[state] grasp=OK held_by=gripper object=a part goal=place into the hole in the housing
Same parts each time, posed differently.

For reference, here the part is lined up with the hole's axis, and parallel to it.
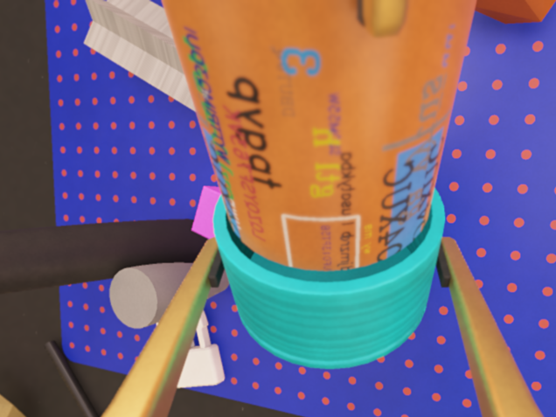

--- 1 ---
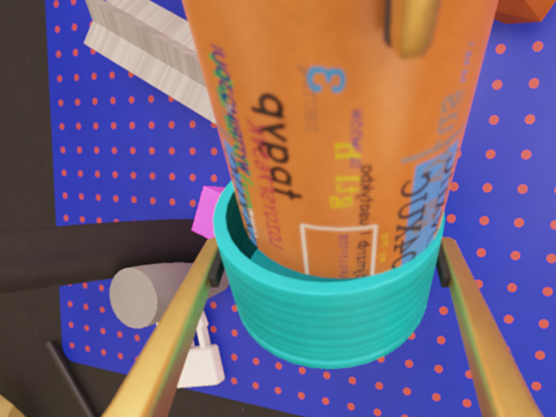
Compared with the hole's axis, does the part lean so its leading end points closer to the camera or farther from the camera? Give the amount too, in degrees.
0°

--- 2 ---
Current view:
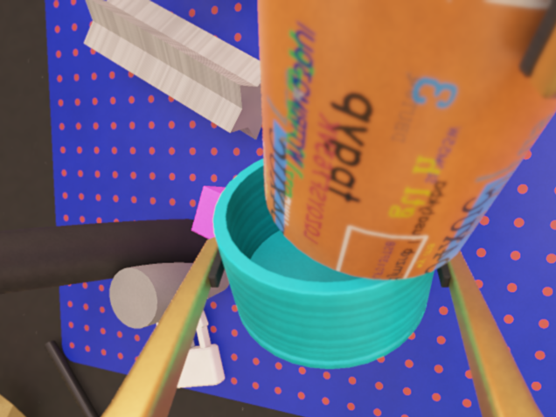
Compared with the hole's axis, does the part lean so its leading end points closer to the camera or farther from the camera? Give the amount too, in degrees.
8° farther

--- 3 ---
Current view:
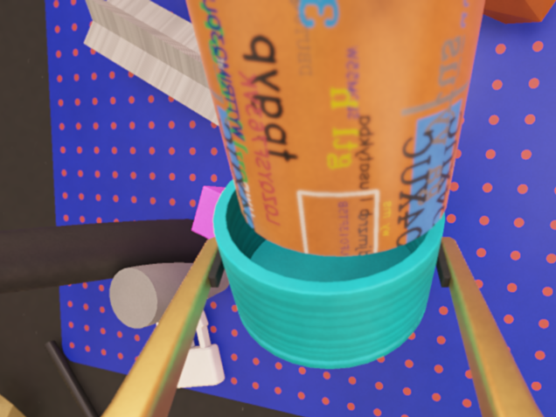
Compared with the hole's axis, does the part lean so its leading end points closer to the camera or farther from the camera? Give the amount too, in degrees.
6° closer
